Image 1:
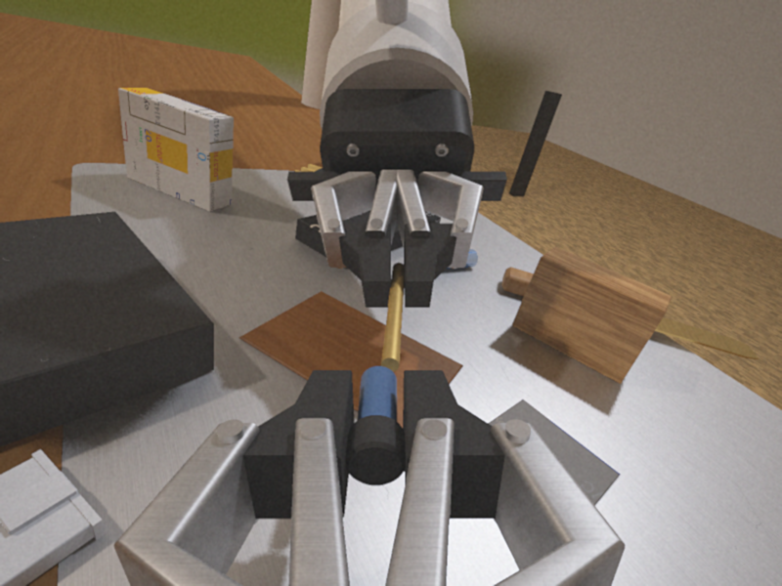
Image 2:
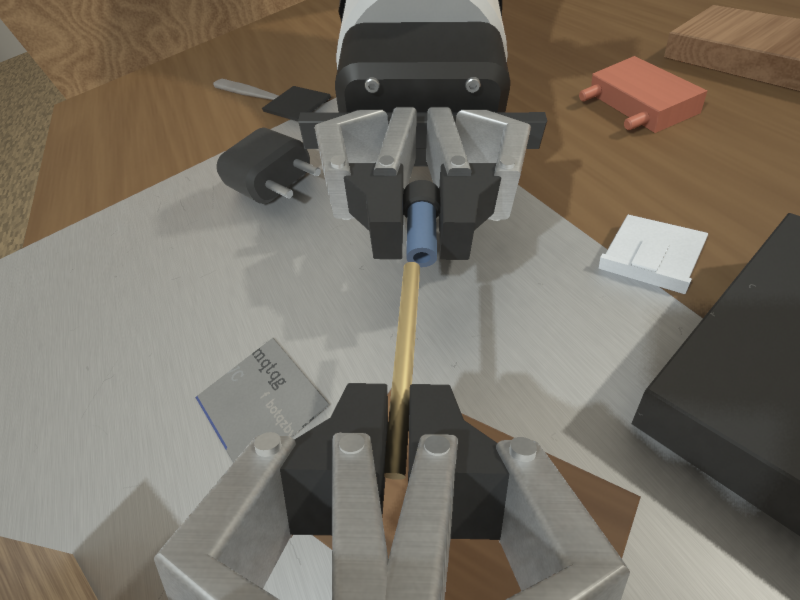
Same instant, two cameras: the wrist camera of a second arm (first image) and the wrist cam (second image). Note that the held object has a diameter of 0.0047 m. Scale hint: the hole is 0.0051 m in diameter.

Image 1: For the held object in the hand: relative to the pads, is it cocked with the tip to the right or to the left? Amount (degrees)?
left, 3.1°

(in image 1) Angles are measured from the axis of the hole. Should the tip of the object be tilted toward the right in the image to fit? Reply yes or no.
yes

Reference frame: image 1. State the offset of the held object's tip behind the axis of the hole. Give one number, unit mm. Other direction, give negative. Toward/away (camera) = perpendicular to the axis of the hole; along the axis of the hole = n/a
-1.5

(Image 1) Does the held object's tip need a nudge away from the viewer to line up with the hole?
yes

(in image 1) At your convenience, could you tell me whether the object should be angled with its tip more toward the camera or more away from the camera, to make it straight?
Toward

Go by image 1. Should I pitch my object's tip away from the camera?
No.
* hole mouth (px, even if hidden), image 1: [378, 380]
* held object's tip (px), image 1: [390, 365]
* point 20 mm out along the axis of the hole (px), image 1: [380, 338]
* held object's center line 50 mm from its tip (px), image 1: [398, 277]
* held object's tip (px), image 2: [411, 267]
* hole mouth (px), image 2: [421, 257]
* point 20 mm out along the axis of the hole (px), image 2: [421, 316]
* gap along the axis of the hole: 4.7 mm
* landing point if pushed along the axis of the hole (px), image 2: [412, 254]
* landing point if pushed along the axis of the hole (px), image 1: [390, 376]

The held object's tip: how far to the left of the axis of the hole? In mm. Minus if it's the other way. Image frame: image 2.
2.8

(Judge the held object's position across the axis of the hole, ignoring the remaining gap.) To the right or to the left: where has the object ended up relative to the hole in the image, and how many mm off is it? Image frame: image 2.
To the left, 2.8 mm
